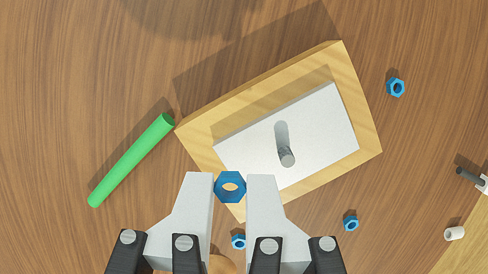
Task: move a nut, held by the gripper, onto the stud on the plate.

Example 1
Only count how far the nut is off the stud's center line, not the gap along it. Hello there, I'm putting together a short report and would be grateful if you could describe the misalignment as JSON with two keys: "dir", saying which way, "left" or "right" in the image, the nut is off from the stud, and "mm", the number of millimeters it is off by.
{"dir": "left", "mm": 21.9}
